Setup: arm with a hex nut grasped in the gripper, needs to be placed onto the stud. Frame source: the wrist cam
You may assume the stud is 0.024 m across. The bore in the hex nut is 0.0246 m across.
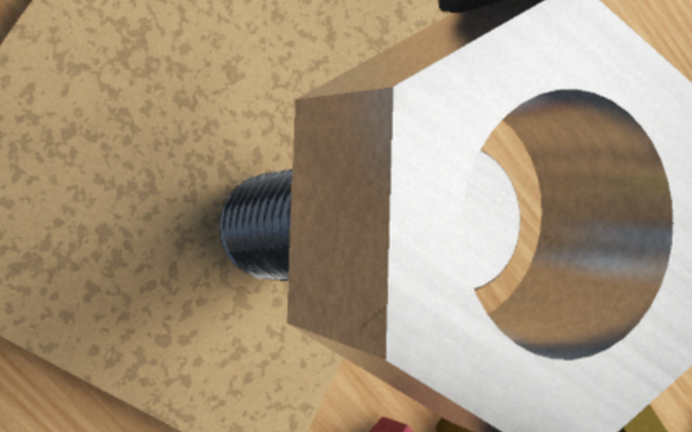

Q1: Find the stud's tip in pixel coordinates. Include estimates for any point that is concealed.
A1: (461, 217)
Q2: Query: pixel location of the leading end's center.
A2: (451, 212)
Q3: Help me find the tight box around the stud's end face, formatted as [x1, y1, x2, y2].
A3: [400, 146, 519, 288]
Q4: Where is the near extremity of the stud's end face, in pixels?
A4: (400, 220)
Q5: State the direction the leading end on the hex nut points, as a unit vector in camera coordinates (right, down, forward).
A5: [-0.47, 0.05, 0.88]
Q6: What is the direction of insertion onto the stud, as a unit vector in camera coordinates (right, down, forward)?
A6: [-0.47, 0.13, 0.87]
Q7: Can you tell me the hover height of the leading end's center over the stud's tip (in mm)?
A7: 36 mm
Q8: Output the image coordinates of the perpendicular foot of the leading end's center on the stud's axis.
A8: (628, 209)
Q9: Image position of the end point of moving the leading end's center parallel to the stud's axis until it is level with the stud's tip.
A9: (311, 219)
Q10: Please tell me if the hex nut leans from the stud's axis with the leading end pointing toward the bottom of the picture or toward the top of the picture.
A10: Up
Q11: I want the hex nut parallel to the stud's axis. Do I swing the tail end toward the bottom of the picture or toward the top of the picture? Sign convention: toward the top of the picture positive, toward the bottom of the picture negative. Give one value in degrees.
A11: 4.5
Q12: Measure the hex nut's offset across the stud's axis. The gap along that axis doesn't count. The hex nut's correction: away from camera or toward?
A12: Away from the camera.
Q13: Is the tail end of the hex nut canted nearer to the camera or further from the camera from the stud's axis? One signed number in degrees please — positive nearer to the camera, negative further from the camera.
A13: 0.0
